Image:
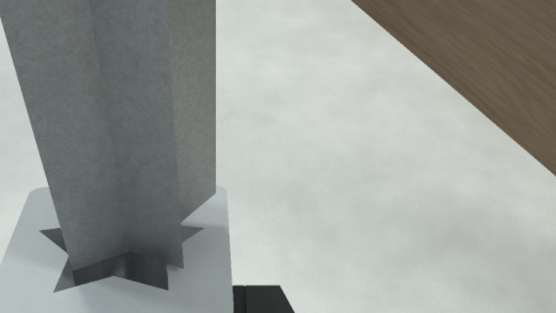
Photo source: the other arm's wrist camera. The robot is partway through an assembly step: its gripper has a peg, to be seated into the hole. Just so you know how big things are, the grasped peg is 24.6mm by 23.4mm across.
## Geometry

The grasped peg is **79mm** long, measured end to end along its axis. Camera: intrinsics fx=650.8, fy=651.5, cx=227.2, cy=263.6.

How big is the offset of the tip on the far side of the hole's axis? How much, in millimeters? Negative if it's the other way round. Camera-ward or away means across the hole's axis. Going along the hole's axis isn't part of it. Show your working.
Tip at (133, 213), hole at (119, 245)
Gap along the axis ≈ 3.6 mm
Pushed straight in, it lands at (135, 233)
Its miss has a component of 9.8 px further from the camera
Scale that way ≈ 3.86 px/mm
Offset = 9.8 / 3.86 = 2.5 mm
=> 2.5
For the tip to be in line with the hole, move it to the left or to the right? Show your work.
Tip at (133, 213), hole at (119, 245)
Gap along the axis ≈ 3.6 mm
Pushed straight in, it lands at (135, 233)
Its miss has a component of 17.1 px to the right
Scale that way ≈ 6.79 px/mm
Offset = 17.1 / 6.79 = 2.5 mm
=> left
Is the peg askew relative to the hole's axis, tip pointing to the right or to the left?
right
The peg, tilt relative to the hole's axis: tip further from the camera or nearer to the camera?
further
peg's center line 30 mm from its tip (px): (105, 30)
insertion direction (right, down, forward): [0.00, 0.79, 0.61]
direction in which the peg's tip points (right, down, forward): [-0.01, 0.61, 0.79]
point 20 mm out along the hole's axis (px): (103, 118)
